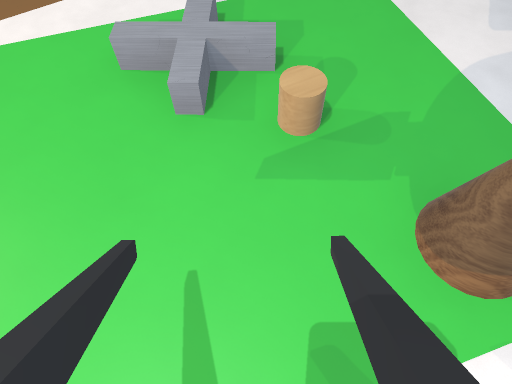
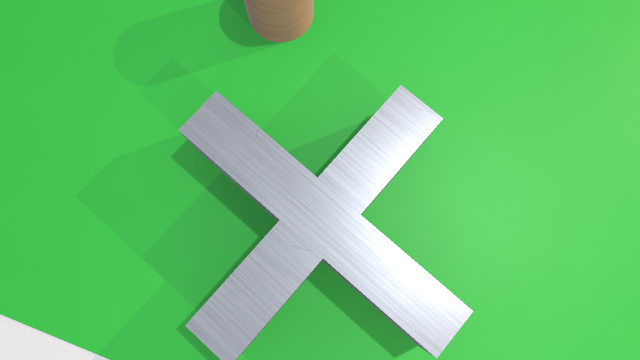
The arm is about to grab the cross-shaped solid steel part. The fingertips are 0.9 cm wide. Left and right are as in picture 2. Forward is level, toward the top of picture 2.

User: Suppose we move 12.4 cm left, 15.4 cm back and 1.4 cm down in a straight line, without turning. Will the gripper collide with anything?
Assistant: No.
